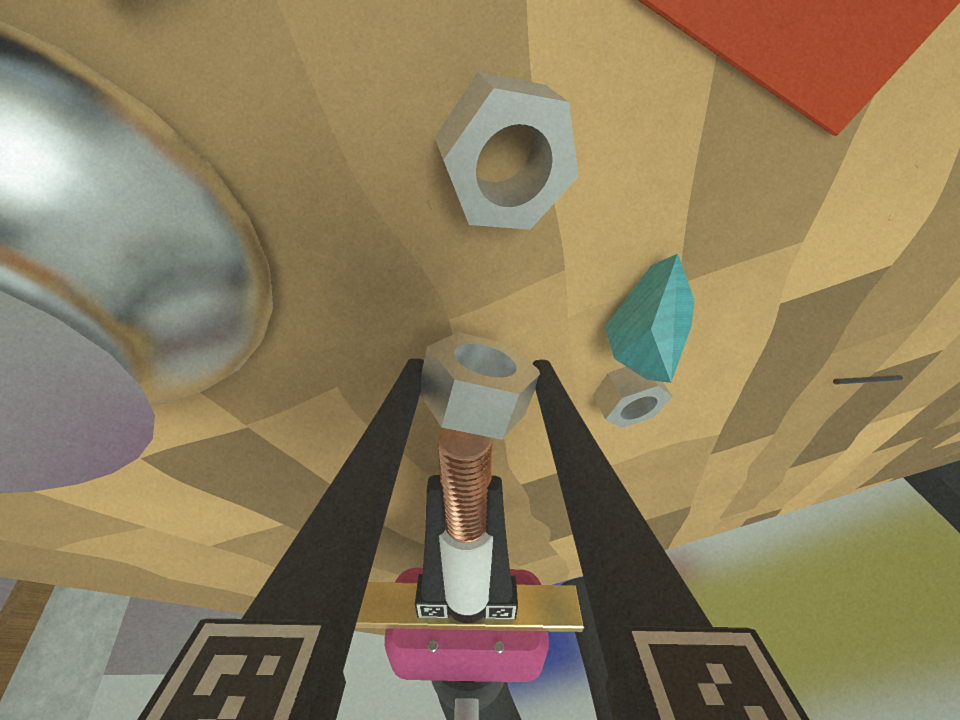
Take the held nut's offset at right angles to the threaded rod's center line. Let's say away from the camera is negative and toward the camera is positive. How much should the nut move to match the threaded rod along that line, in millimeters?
+1.1 mm
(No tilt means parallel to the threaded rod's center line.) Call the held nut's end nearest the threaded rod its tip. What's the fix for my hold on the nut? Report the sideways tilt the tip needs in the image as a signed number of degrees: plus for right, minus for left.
15°
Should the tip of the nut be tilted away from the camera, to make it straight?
Yes
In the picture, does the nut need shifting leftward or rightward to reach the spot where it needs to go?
It needs shifting leftward.
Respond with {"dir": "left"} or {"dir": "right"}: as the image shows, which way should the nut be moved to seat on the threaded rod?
{"dir": "left"}
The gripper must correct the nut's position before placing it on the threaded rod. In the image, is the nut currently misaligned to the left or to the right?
To the right
